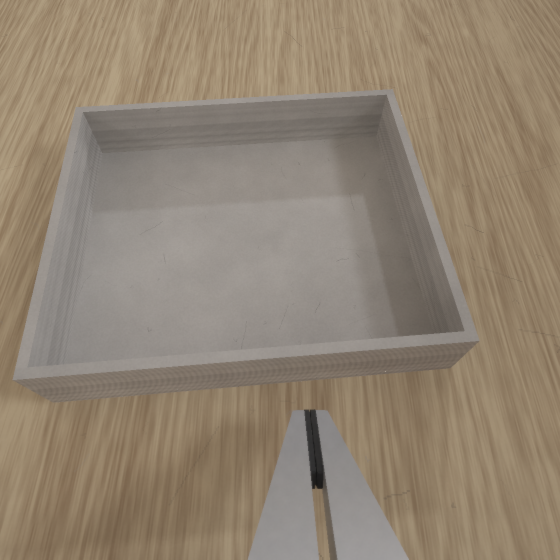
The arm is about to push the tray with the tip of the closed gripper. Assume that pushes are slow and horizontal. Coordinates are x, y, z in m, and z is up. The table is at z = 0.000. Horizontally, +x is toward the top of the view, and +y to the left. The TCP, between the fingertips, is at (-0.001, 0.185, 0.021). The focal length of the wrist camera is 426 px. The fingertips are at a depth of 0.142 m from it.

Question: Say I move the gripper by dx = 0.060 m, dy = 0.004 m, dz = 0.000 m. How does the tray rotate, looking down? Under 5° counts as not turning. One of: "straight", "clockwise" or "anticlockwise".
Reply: anticlockwise
